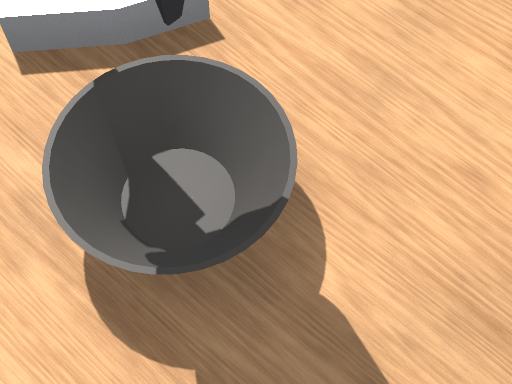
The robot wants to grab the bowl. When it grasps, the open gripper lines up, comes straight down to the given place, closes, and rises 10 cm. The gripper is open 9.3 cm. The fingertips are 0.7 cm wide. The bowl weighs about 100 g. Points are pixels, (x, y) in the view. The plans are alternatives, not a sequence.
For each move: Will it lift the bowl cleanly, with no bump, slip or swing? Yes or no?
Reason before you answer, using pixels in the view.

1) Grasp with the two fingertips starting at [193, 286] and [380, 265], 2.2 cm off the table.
Way in: a finger hits the bowl at [185, 272].
Answer: No

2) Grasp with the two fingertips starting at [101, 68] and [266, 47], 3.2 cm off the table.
Way in: clear.
Between the pads: nothing. They close 0.6 cm to the side of it.
Answer: No
